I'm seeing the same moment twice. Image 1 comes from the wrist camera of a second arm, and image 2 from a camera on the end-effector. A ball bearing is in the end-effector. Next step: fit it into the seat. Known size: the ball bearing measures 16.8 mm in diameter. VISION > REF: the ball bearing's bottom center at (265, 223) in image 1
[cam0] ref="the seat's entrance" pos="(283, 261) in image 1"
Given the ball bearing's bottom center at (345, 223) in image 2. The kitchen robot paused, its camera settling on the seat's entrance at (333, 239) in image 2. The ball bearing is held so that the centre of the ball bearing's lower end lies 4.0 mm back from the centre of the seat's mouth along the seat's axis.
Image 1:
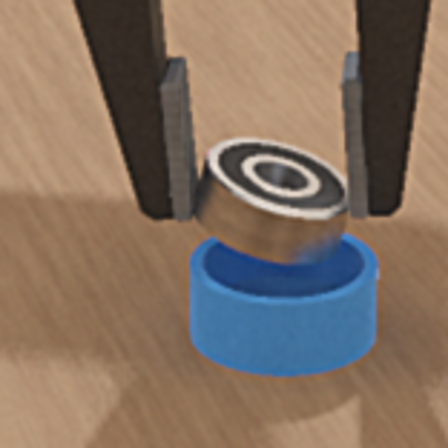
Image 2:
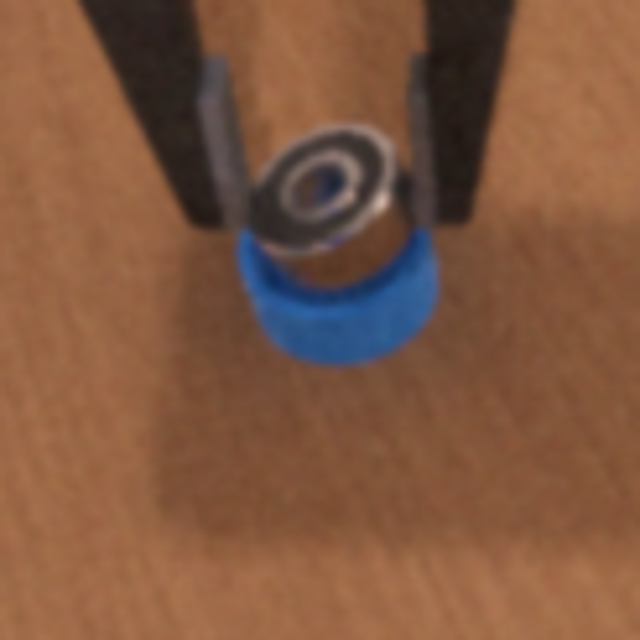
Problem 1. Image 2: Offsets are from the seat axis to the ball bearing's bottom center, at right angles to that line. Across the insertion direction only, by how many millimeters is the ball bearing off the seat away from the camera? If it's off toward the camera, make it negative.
-2 mm
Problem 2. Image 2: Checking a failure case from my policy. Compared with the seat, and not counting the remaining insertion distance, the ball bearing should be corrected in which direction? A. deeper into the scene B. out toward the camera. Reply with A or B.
A
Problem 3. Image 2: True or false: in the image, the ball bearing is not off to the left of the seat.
True
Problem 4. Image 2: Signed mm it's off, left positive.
-2 mm
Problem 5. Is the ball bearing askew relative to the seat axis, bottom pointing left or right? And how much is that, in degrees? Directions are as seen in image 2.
Right, 15 deg
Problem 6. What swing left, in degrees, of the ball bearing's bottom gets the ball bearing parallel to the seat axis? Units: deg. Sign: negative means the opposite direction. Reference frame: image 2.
15
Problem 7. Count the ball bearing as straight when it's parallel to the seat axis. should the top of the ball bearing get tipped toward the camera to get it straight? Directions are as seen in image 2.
yes
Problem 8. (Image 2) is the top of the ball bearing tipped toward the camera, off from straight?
no
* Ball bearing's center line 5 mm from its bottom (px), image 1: (278, 184)
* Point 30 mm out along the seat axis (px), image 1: (285, 4)
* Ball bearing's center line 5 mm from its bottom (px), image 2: (324, 192)
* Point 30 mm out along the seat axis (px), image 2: (273, 21)
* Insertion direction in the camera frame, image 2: [0.06, 0.53, 0.84]
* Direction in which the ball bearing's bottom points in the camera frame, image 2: [0.33, 0.51, 0.79]
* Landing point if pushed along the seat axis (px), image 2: (352, 248)
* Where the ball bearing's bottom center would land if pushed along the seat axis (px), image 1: (265, 256)
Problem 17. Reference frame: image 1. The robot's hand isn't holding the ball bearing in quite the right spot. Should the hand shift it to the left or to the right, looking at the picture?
It should shift it to the right.
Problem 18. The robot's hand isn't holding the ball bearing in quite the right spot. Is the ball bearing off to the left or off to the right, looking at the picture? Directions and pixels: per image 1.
It's off to the left.
